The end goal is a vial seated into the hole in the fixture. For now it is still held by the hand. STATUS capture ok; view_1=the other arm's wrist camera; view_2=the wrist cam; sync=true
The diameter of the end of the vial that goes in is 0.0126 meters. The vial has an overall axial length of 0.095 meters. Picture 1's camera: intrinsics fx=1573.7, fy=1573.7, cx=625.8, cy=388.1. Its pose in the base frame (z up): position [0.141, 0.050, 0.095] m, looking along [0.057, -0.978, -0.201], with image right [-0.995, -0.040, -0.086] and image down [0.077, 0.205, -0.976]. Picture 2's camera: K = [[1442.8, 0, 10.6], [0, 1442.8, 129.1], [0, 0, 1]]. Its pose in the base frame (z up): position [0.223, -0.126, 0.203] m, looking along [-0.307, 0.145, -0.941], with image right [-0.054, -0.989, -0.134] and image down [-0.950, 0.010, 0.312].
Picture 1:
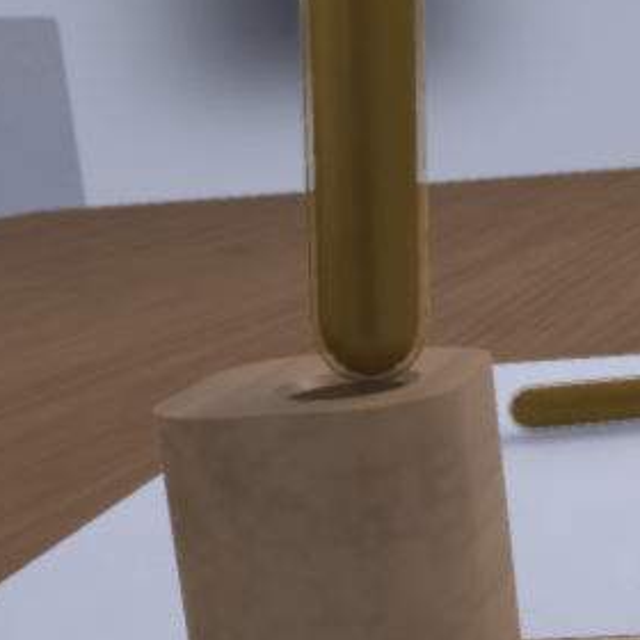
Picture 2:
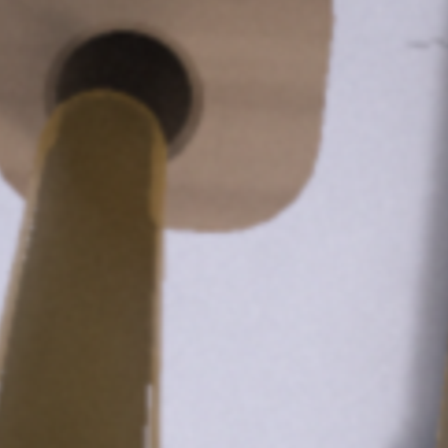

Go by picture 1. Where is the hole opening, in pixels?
[346, 383]
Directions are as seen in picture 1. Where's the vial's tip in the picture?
[370, 381]
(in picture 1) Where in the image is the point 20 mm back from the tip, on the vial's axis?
[366, 193]
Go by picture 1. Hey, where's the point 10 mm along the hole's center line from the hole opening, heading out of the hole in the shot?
[335, 292]
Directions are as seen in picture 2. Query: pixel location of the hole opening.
[123, 99]
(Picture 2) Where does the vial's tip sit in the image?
[104, 129]
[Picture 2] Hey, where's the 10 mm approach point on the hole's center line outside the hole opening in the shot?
[116, 130]
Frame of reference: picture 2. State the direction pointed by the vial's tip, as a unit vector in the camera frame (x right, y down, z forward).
[0.11, -0.40, 0.91]
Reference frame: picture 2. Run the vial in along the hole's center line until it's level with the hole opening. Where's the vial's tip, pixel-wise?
[104, 128]
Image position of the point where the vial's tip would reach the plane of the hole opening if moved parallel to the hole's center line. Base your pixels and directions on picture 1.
[371, 385]
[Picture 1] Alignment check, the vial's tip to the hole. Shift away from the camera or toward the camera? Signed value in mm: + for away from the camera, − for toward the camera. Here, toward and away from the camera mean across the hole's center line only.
3
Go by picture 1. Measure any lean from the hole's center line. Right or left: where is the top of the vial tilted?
right
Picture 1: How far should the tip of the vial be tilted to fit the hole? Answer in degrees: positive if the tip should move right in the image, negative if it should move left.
+6°
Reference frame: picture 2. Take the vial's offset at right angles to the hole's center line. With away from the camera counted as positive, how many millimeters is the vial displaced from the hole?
3 mm
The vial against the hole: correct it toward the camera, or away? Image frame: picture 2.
toward the camera
